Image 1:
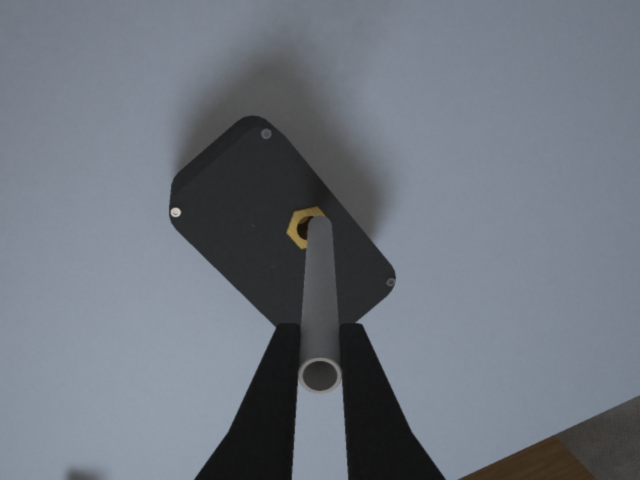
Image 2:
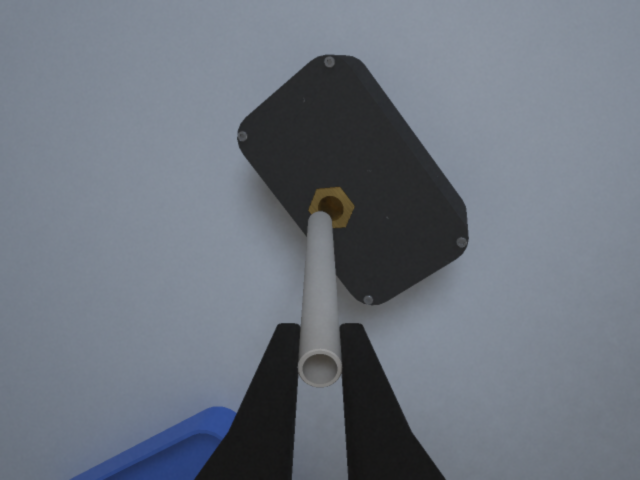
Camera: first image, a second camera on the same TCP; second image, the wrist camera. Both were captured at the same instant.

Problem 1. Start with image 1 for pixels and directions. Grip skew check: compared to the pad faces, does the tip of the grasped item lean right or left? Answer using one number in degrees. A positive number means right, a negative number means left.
0

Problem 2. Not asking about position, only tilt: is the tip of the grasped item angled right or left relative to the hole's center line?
right

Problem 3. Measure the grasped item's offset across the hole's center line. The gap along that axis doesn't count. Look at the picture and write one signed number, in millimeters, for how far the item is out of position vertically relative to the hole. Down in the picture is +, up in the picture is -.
-3.7 mm
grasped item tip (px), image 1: (320, 227)
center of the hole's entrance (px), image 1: (309, 228)
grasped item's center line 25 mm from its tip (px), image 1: (320, 246)
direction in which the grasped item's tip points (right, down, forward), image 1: [0.00, -0.33, 0.95]
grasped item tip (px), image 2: (319, 222)
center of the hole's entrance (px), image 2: (330, 208)
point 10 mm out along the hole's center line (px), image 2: (325, 214)
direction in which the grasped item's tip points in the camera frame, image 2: [0.00, -0.33, 0.95]
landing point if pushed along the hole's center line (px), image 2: (325, 216)
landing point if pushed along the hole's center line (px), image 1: (314, 219)

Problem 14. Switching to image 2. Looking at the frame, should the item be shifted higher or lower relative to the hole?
Higher

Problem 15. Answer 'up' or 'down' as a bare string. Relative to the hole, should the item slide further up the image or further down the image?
up
